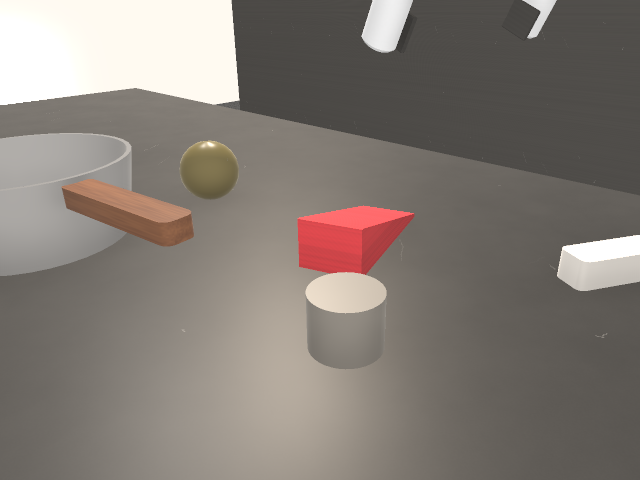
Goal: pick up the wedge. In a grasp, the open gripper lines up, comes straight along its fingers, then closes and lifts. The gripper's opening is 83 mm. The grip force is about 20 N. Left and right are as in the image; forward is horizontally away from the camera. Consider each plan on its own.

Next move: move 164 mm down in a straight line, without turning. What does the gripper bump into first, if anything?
The cylinder

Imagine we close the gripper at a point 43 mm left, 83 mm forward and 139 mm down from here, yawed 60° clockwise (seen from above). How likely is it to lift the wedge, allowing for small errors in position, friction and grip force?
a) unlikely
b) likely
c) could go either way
b

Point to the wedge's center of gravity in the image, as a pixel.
[354, 232]

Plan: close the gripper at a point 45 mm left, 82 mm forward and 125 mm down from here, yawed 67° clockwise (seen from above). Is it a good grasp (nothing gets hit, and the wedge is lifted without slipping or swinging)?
Yes

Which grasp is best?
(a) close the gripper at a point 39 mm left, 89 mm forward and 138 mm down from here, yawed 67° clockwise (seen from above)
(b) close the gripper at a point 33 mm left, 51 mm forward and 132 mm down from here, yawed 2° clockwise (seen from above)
(a)

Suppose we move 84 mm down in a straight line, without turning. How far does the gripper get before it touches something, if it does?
All the way
